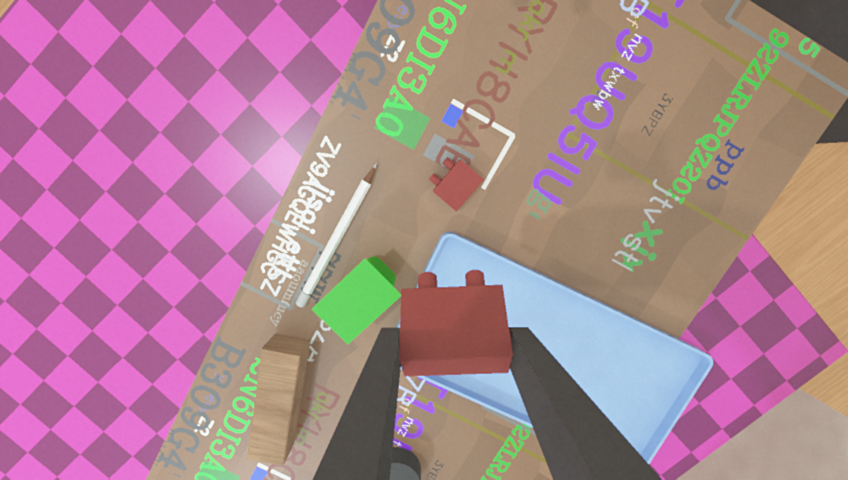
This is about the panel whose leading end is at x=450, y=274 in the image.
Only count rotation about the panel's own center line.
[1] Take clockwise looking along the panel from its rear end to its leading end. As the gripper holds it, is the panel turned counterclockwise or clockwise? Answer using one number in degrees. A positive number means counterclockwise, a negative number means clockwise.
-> 4
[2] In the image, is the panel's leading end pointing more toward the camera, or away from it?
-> Away
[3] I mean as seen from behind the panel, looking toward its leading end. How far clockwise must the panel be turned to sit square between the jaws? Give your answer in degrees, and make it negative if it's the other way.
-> 4
